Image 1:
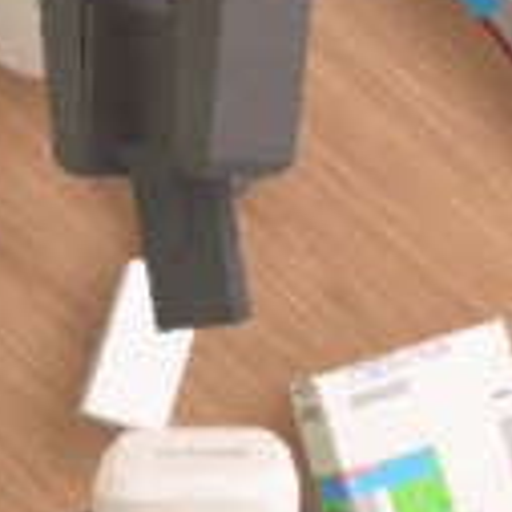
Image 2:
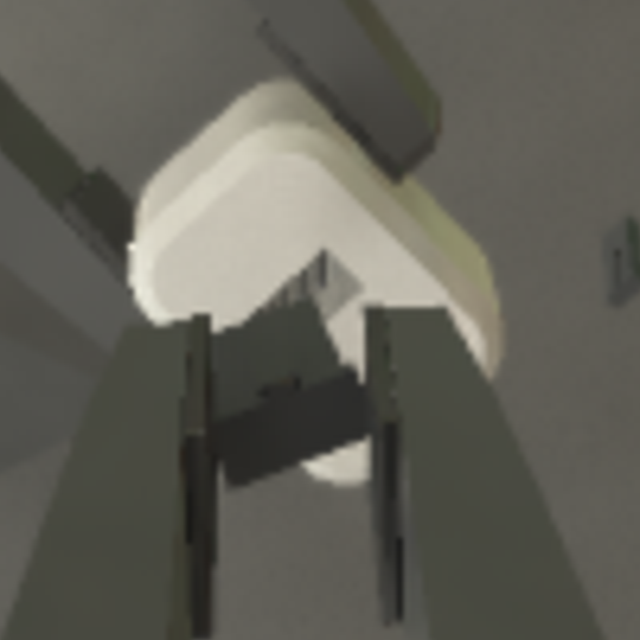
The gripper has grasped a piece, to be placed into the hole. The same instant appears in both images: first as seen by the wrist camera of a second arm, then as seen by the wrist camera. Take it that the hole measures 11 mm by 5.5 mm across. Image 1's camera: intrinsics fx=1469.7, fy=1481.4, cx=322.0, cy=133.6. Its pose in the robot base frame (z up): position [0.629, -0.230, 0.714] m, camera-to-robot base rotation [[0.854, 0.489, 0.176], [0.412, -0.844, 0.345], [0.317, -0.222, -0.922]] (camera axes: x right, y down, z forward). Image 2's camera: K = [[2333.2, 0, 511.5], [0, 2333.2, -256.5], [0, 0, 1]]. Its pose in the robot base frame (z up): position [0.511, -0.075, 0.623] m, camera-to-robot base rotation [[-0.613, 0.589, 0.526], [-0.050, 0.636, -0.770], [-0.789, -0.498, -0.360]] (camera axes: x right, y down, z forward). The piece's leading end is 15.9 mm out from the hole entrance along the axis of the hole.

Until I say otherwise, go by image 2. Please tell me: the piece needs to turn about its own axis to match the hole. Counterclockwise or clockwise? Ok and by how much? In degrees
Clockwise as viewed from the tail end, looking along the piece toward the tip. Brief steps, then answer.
Across its tip, its midline runs from (203, 365) to (320, 321)
Matched to the hole, that would run from (217, 387) to (307, 299)
So it's rolled about 26° clockwise
=> counterclockwise, 26 degrees
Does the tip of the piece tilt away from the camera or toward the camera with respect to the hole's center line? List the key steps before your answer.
Tip at (262, 343)
20 mm back along its center line: (289, 419)
If it were straight, that would be at (259, 448)
The difference has a component of 26.4 px toward the camera
At about 12.31 px/mm, that's 26.4 / 12.31 = 2.1 mm
Its tail end leans asin(2.1 / 20) = 6° that way, so its tip points away from the camera
=> away
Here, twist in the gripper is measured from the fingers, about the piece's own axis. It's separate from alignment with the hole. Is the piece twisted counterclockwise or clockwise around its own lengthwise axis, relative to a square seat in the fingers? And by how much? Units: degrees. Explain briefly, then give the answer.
Across its tip, its midline runs from (203, 365) to (320, 321)
Square in the fingers, that would run from (200, 349) to (323, 337)
So it's rolled about 16° counterclockwise
=> counterclockwise, 16 degrees
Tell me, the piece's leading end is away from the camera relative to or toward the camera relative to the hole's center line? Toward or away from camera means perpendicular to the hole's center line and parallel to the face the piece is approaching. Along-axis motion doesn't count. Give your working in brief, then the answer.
Image 2: tip at (262, 343), hole at (301, 307)
Image 1: tip at (203, 325), hole at (201, 453)
Let g be the gap along the axis, d the offset away from image 2's camera, and s the offset to the right in image 2
s ≈ -3.5 mm
In image 2 it looks 2.9 mm out along the axis: 0.38 g + 0.93 d + 0.02 s = 2.9
In image 1 it looks 14.7 mm out along the axis: 0.98 g + 0.14 d + 0.13 s = 14.7
Solving: g = 15.9 mm, d = -3.3 mm
=> toward
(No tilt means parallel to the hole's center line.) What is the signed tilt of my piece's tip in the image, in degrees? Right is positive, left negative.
-7°
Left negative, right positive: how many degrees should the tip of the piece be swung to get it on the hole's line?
7°
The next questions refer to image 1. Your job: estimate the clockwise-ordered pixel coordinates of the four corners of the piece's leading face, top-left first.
(155, 334), (174, 326), (252, 317), (235, 324)
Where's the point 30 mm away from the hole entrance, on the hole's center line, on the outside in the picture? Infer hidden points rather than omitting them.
(201, 206)
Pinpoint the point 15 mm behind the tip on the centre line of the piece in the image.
(184, 200)
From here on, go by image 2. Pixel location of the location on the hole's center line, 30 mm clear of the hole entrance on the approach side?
(304, 453)
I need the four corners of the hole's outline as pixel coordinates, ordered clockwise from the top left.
(237, 326), (325, 247), (365, 287), (278, 366)
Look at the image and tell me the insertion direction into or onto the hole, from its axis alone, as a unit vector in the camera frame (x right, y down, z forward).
[-0.09, -0.15, 0.98]
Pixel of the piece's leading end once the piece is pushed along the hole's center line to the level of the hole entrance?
(264, 273)
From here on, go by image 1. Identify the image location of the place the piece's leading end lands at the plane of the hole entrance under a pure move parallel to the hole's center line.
(203, 461)
